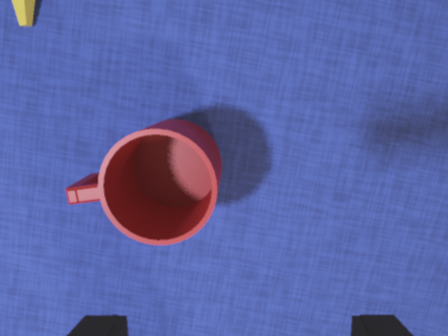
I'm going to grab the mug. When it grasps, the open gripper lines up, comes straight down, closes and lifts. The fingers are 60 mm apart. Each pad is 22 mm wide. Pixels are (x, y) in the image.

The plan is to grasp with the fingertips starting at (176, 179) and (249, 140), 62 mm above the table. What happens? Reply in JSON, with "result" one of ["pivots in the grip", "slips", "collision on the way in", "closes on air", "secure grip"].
{"result": "secure grip"}
